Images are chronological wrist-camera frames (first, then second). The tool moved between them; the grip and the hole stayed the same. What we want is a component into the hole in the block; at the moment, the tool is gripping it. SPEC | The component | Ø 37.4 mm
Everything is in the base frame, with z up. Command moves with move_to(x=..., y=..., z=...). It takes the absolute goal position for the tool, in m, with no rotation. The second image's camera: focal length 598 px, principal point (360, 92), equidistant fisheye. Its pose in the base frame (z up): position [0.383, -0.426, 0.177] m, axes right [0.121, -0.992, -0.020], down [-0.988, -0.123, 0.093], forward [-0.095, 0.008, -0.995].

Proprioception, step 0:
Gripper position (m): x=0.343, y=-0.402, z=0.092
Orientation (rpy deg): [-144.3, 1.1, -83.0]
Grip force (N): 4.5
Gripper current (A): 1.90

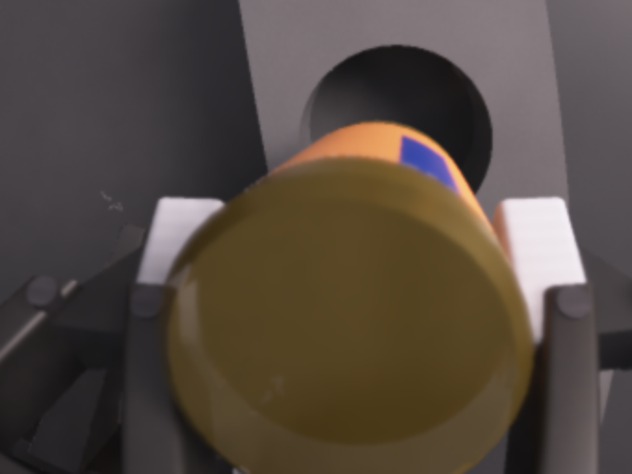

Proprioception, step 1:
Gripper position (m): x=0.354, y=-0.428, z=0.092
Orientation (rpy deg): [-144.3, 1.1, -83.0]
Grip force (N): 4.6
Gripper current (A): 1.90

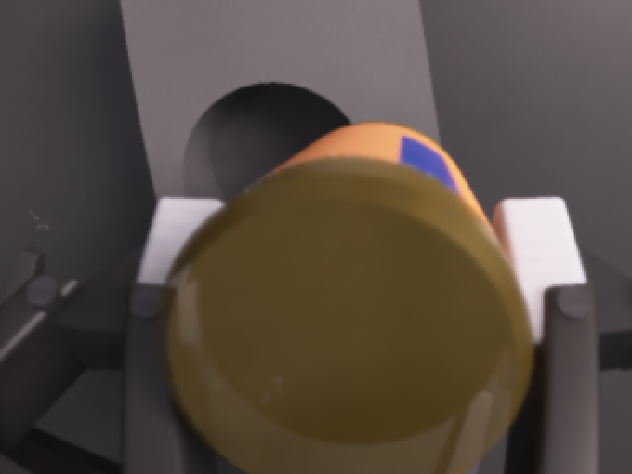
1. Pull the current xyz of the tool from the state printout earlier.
x=0.354, y=-0.428, z=0.092
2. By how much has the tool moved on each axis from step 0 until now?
x=0.011, y=-0.026, z=0.000
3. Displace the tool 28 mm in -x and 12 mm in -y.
move_to(x=0.326, y=-0.440, z=0.092)
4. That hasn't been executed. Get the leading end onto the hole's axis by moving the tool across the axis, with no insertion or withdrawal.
move_to(x=0.356, y=-0.405, z=0.092)
